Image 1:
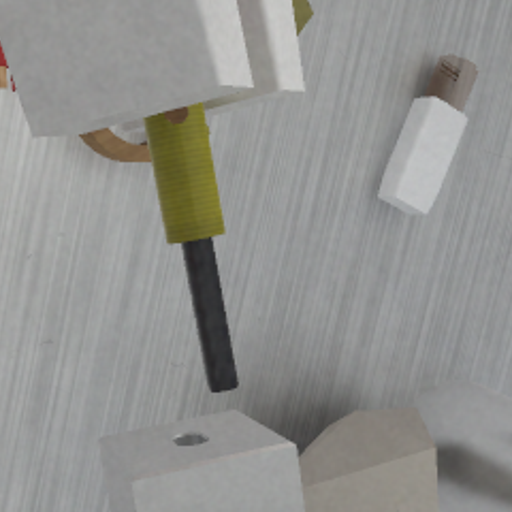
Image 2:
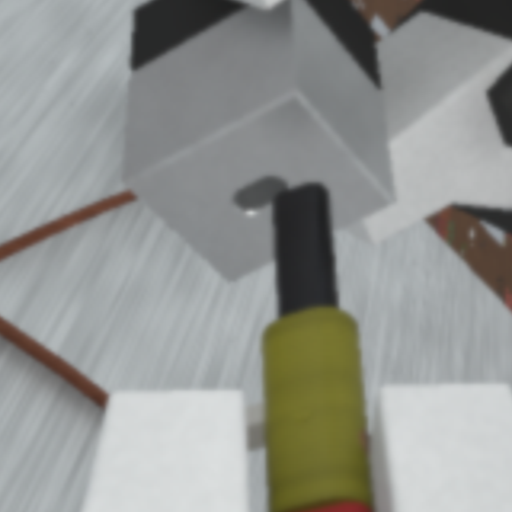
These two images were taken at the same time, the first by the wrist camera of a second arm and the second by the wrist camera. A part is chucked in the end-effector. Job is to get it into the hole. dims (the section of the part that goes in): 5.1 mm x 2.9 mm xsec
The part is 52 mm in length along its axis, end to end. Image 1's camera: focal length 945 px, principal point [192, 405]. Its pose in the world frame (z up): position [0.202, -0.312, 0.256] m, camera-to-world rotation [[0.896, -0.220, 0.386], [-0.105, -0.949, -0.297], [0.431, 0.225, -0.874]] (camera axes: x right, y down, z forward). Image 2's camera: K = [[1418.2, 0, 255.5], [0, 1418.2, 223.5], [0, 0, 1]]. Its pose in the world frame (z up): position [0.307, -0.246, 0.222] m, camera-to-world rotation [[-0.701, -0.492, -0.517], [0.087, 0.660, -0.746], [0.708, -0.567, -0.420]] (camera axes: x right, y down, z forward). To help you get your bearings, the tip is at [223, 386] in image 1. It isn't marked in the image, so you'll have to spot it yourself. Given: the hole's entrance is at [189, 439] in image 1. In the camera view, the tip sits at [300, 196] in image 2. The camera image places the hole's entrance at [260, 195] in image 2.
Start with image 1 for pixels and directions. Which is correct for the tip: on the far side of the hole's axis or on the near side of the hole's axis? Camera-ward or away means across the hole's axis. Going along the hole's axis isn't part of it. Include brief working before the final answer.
Image 1: tip at [223, 386], hole at [189, 439]
Image 2: tip at [300, 196], hole at [260, 195]
Let g be the gap along the axis, d the offset away from image 1's camera, and s the offset to the right in image 1
s ≈ 4.2 mm
In image 1 it looks 4.7 mm out along the axis: 0.97 g + 0.25 d - 0.01 s = 4.7
In image 2 it looks 3.5 mm across the axis (right is positive): -0.95 d - 0.33 s = 3.5
Solving: g = 6.2 mm, d = -5.1 mm
=> near side

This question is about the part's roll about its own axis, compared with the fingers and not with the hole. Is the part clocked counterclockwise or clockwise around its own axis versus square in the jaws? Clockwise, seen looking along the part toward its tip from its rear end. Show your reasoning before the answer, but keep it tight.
Across its tip, its midline runs from [209, 389] to [237, 383]
Square in the fingers, that would run from [209, 388] to [236, 385]
So it's rolled about 26° counterclockwise
=> counterclockwise

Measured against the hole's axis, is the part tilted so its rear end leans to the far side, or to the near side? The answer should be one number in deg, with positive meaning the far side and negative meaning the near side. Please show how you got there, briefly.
If it were straight, the part would be seen about 79° from end-on
It's seen about 79° from end-on
Its rear end leans 79 - 79 = 0°
=> 0

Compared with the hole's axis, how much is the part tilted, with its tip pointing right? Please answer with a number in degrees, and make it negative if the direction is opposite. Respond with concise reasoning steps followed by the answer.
Tip at [223, 386]
20 mm back along its center line: [186, 186]
If it were straight, that would be at [194, 184]
The difference has a component of 8.2 px left
At about 10.41 px/mm, that's 8.2 / 10.41 = 0.8 mm
Its rear end leans asin(0.8 / 20) = 2° that way, so its tip points right
=> +2

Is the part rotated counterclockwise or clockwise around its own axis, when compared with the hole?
clockwise

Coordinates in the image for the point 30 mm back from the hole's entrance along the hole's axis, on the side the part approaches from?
[146, 152]

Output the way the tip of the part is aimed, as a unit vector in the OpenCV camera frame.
[0.18, 0.96, 0.20]

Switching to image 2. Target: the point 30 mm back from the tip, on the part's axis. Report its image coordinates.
[320, 497]

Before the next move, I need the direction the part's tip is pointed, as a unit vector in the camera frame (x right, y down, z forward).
[-0.03, -0.74, 0.67]

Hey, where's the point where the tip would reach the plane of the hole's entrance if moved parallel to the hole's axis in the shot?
[297, 149]

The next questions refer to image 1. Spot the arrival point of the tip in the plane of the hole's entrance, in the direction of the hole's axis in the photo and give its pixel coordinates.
[231, 445]

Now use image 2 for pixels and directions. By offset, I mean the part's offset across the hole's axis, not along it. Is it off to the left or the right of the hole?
right

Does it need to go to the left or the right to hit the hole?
left
